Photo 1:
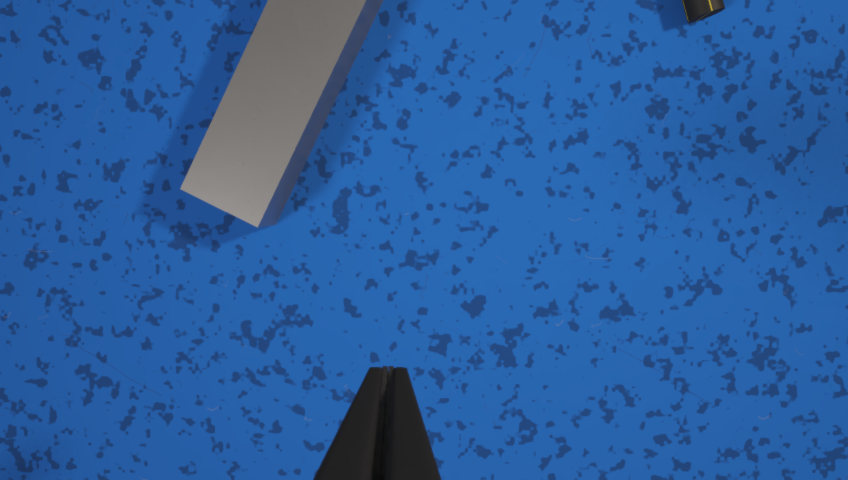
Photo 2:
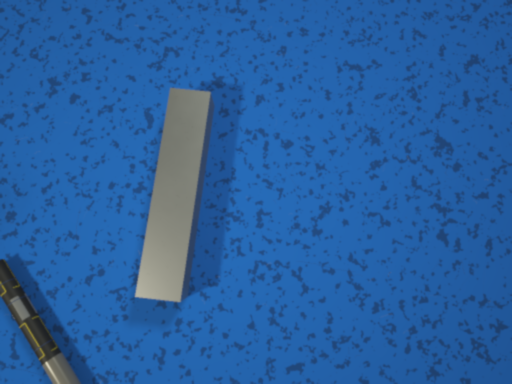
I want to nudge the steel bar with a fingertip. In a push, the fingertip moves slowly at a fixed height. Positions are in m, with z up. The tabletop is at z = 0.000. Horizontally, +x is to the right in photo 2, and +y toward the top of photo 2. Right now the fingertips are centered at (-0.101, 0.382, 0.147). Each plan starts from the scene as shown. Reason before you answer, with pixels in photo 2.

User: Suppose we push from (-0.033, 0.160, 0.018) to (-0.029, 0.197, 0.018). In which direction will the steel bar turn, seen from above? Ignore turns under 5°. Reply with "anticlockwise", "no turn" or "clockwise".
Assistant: Center of mass: (178, 191)
Path: (157, 331) to (163, 286)
The line of the push goes through the center of mass.
That leaves almost no lever to turn it.
Answer: no turn

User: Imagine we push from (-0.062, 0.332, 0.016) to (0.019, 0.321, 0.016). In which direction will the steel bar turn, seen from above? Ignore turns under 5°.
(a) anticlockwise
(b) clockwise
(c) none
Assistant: Center of mass: (178, 191)
Path: (136, 138) to (221, 149)
Looking along the push, its line passes 0.045 m left of the center of mass.
Pushing on the left turns it clockwise.
Answer: b
